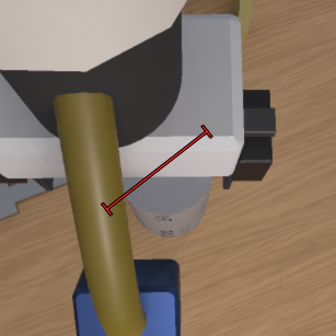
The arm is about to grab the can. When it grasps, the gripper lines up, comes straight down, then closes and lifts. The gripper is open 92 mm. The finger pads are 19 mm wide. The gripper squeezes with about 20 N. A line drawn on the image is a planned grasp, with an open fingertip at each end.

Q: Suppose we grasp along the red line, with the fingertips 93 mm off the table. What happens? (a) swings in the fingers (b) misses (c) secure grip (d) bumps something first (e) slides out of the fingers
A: c
